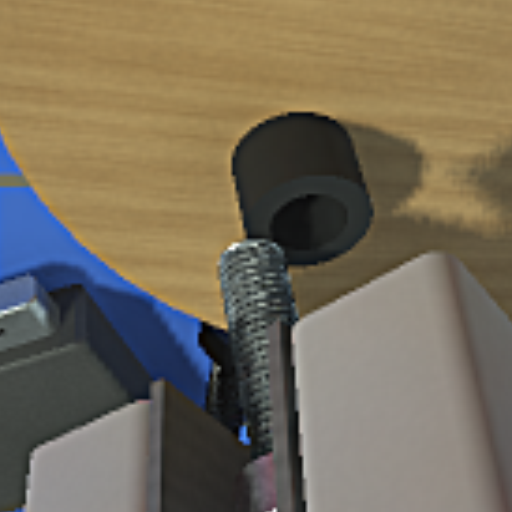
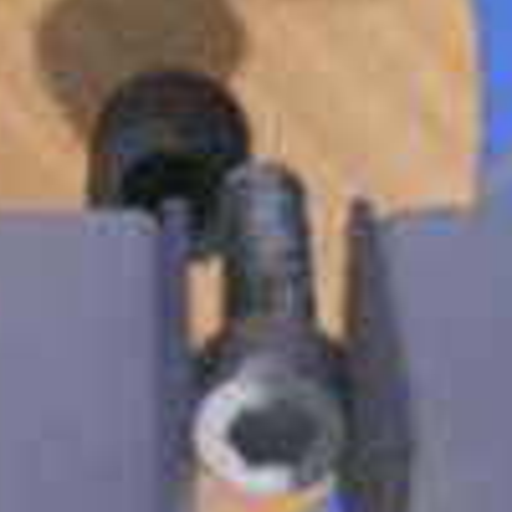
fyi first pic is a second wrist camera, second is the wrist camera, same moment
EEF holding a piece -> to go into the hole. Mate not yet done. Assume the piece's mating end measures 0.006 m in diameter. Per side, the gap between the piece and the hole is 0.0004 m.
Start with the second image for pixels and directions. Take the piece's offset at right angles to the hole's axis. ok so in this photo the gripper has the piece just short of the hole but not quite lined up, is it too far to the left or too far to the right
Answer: too far to the right
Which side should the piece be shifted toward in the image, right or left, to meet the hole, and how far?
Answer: Left, 6 mm
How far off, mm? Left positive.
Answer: -6 mm
